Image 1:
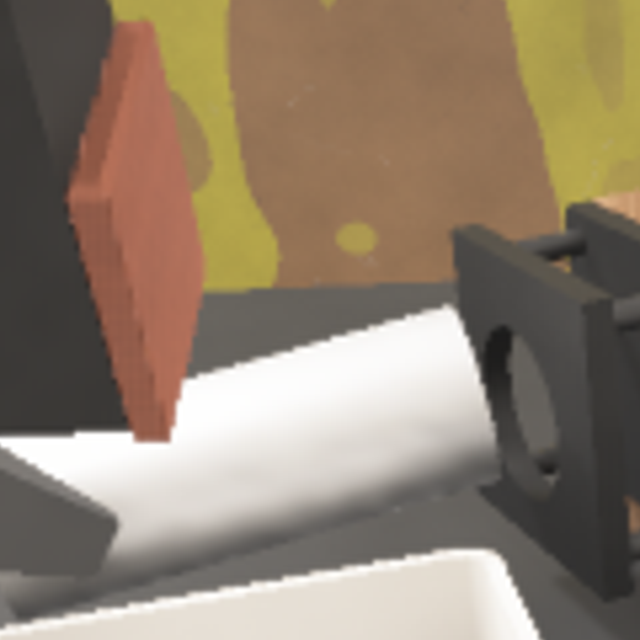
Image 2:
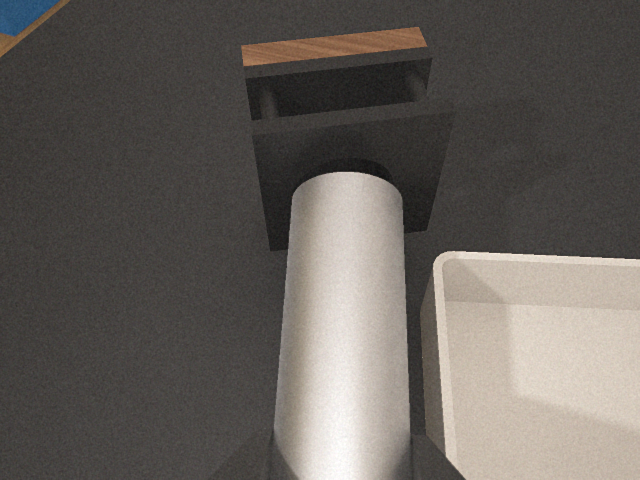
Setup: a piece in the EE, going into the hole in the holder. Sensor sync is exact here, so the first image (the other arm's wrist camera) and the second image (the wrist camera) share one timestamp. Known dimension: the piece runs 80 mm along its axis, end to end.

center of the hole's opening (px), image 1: (519,413)
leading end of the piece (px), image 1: (473,393)
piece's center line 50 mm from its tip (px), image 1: (180,478)
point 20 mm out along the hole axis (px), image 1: (409,440)
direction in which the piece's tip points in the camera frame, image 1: [0.95, -0.28, 0.15]
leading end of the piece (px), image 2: (346,203)
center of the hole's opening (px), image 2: (342,195)
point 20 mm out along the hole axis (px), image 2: (355,251)
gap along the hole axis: 8 mm
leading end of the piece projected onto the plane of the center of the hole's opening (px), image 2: (342,182)
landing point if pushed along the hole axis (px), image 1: (515,383)

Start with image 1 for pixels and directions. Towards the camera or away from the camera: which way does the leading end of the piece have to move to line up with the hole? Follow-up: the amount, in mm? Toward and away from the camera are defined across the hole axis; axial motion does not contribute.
away, 2 mm

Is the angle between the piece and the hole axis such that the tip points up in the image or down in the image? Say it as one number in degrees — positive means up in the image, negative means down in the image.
2

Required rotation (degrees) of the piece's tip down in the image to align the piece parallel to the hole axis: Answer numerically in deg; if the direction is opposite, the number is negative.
2

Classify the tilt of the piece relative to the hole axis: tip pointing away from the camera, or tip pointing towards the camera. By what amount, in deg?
towards, 13°

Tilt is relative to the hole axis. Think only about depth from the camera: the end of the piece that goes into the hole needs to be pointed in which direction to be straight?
Away from the camera
